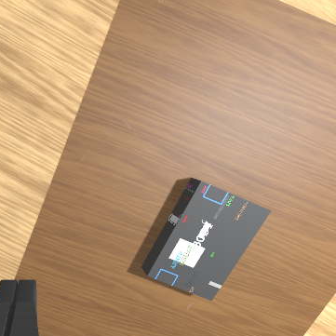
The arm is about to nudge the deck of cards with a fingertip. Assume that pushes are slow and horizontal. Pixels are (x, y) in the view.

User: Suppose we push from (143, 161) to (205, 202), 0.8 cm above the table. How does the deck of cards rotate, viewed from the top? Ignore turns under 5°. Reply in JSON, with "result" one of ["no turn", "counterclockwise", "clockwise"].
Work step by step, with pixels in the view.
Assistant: In the view, it goes mostly right.
The center of mass is at (201, 240).
The push's line passes above the center of mass.
Pushing right, above the center of mass, turns it clockwise.
Answer: {"result": "clockwise"}
